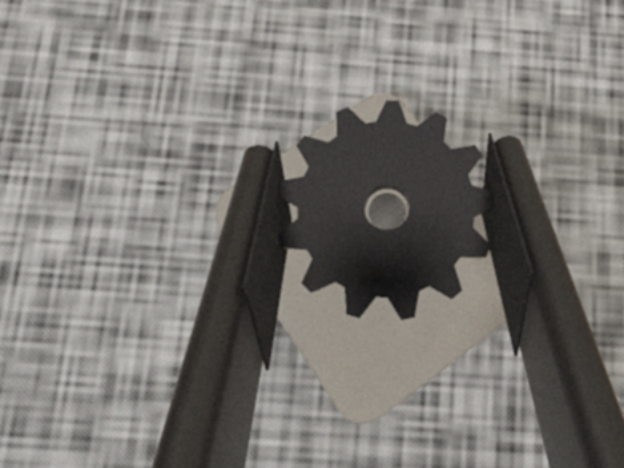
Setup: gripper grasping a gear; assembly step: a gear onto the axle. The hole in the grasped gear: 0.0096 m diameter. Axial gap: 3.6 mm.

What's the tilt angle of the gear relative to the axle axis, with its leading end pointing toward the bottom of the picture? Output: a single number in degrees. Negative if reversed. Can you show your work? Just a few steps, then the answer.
Leading end at [386, 210]
10 mm back along its center line: [386, 205]
If it were straight, that would be at [387, 205]
The difference has a component of 0.0 px toward the bottom of the picture
At about 4.86 px/mm, that's 0.0 / 4.86 = 0.0 mm
Its back end leans asin(0.0 / 10) = 0° that way
So: 0
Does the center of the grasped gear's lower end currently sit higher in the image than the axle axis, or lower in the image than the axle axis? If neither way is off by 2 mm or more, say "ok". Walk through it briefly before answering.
Leading end at [386, 210], axle at [387, 211]
Gap along the axis ≈ 3.6 mm
Pushed straight on, it lands at [386, 212]
Its miss has a component of 0.7 px toward the bottom of the picture
Scale that way ≈ 4.37 px/mm
Offset = 0.7 / 4.37 = 0.2 mm
So: ok
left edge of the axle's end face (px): [368, 211]
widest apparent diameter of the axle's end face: 37 px
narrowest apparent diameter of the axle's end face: 37 px
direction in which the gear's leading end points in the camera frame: [-0.05, 0.19, 0.98]
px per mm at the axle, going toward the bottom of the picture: 4.4
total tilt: 0 degrees
